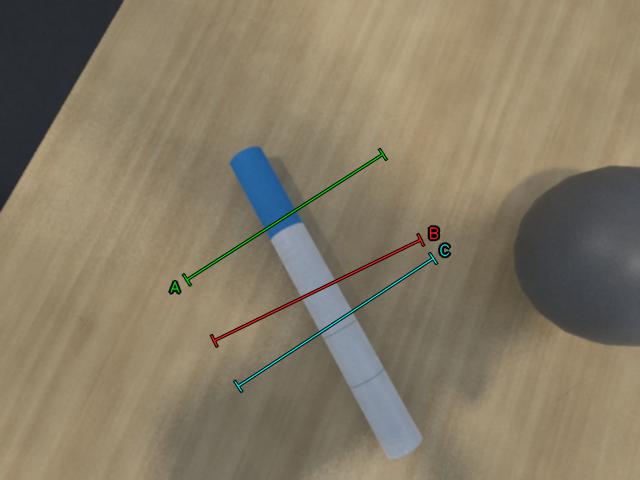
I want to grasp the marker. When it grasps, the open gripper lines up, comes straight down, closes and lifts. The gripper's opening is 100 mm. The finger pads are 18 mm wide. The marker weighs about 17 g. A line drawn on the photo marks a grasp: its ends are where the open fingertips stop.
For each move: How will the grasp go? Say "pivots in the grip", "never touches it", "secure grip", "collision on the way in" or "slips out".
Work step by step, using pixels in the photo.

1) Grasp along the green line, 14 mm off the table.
Open fingertips: [186, 279] and [382, 154]
Way in: clear.
The fingers overlap it by 2 mm from their tips.
They meet a corner or a slope.
That's too steep for friction to hold.
Answer: slips out
